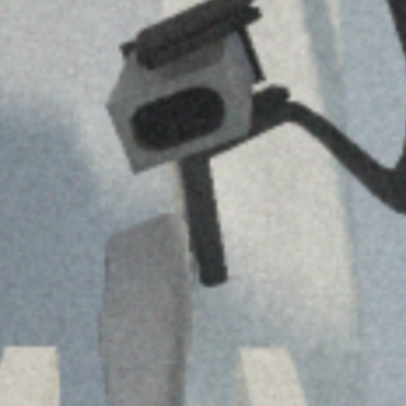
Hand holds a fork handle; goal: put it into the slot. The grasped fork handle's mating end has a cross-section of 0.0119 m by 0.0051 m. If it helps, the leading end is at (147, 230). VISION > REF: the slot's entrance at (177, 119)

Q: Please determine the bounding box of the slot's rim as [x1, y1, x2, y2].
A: [129, 85, 224, 152]
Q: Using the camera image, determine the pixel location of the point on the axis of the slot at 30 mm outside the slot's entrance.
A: (160, 180)
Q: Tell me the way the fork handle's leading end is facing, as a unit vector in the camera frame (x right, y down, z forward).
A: [0.02, -0.36, 0.93]
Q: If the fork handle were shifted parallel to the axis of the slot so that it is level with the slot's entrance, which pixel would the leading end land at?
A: (149, 220)
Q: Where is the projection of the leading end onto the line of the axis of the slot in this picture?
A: (174, 127)
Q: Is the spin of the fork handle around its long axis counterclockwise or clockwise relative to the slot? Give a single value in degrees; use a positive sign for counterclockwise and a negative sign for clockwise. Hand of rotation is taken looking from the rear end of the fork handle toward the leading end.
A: 0
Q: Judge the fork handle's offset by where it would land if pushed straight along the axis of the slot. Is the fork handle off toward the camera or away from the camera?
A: away from the camera
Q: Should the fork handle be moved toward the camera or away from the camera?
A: toward the camera
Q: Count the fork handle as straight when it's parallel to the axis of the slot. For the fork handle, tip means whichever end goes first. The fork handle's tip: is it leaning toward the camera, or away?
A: away
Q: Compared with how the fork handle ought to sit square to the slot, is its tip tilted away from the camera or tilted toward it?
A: Away from the camera
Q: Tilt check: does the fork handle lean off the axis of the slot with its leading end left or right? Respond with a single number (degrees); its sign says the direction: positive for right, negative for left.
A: -4
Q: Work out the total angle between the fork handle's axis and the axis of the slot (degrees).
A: 6°
